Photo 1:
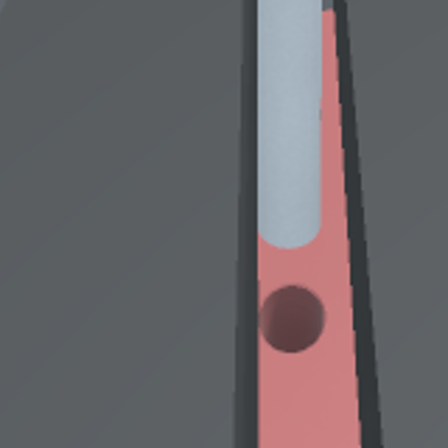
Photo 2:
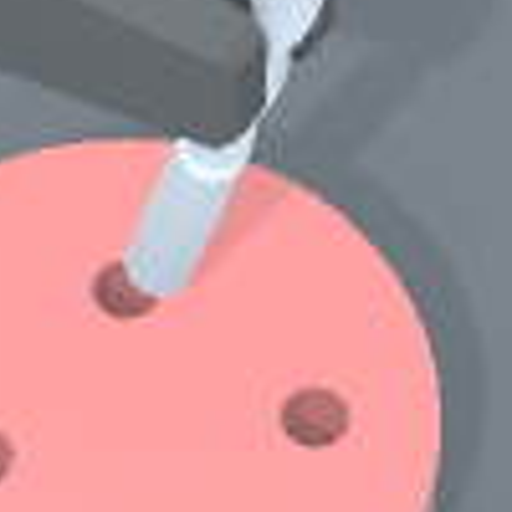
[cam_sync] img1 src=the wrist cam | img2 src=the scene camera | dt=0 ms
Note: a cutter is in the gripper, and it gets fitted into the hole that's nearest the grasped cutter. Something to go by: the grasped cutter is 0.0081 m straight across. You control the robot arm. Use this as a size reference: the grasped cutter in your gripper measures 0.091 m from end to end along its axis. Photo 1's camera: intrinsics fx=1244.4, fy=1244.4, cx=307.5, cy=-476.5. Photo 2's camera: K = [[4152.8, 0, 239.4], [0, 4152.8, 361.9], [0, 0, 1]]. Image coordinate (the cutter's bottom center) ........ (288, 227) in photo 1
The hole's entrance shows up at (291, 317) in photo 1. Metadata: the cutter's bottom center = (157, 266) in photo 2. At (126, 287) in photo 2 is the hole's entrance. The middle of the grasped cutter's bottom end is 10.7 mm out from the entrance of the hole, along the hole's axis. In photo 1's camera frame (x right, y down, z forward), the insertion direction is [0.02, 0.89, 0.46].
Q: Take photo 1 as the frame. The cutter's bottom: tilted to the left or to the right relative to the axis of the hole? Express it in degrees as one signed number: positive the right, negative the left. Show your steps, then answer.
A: Bottom at (288, 227)
30 mm back along its center line: (288, 22)
If it were straight, that would be at (281, 66)
The difference has a component of 8.8 px to the right
At about 8.45 px/mm, that's 8.8 / 8.45 = 1.0 mm
Its top leans asin(1.0 / 30) = 2° that way, so its bottom points to the left
Answer: -2
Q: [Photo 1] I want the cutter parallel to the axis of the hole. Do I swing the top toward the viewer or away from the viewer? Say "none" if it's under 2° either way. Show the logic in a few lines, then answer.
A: If it were straight, the cutter would be seen about 33° from end-on
It's seen about 46° from end-on
Its top leans 46 - 33 = 13° away from the viewer, so its bottom points toward the viewer
Answer: toward
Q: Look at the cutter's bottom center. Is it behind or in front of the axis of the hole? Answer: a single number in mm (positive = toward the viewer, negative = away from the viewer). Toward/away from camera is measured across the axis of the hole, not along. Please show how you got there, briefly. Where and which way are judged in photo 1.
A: Photo 1: bottom at (288, 227), hole at (291, 317)
Photo 2: bottom at (157, 266), hole at (126, 287)
Let g be the gap along the axis, d the offset away from photo 1's camera, and s the offset to the right in photo 1
s ≈ 0.2 mm
In photo 1 it looks 9.6 mm out along the axis: 0.5 g + 0.87 d = 9.6
In photo 2 it looks 2.4 mm out along the axis: 0.48 g - 0.53 d - 0.7 s = 2.4
Solving: g = 10.7 mm, d = 4.9 mm
Answer: -4.9
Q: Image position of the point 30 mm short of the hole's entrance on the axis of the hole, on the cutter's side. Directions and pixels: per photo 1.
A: (284, 165)
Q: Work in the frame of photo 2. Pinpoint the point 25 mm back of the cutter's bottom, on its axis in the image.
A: (190, 194)
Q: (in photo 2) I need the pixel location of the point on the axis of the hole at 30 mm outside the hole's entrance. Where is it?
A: (122, 165)
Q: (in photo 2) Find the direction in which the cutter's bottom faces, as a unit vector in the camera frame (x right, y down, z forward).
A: [-0.17, 0.31, 0.93]
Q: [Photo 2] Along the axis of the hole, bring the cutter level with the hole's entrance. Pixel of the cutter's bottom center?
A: (158, 308)
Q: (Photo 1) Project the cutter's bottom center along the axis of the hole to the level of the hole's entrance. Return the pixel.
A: (290, 278)
